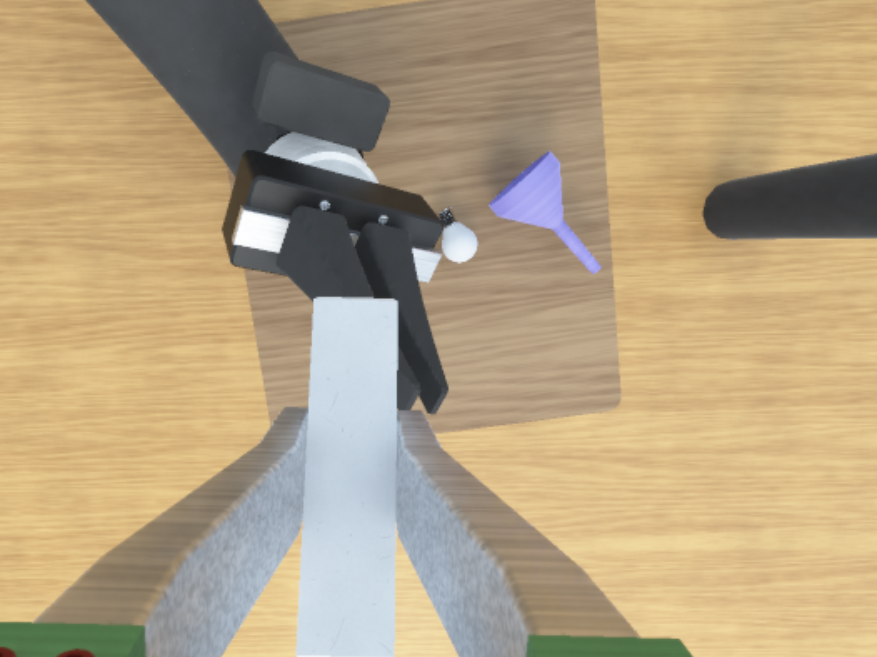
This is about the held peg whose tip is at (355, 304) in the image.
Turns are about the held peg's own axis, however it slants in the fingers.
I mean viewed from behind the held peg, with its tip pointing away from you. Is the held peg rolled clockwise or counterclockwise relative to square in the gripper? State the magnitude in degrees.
0°
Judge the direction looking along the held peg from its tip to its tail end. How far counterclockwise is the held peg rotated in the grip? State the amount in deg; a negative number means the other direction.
0
